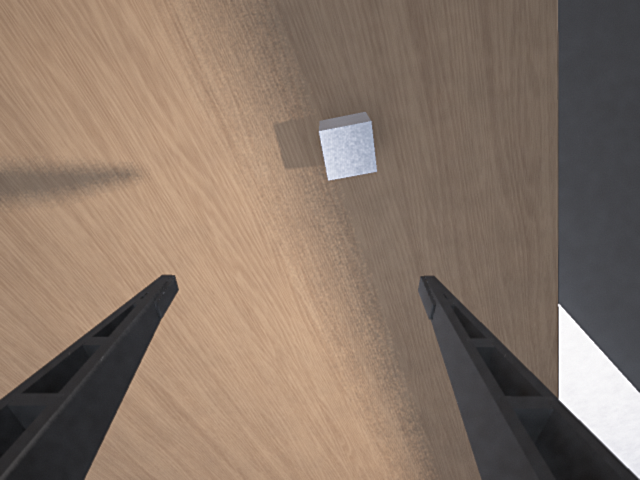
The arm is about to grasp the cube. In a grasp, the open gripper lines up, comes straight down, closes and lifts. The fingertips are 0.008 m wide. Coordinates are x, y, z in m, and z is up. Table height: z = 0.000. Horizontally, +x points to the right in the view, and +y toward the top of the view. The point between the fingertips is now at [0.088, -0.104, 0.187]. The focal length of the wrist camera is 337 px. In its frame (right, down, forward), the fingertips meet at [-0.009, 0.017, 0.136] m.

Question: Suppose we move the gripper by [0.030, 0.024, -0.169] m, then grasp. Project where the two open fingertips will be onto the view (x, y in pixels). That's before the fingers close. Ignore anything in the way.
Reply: [287, 129] and [408, 129]

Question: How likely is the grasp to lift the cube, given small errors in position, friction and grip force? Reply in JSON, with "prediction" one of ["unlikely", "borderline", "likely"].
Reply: {"prediction": "likely"}
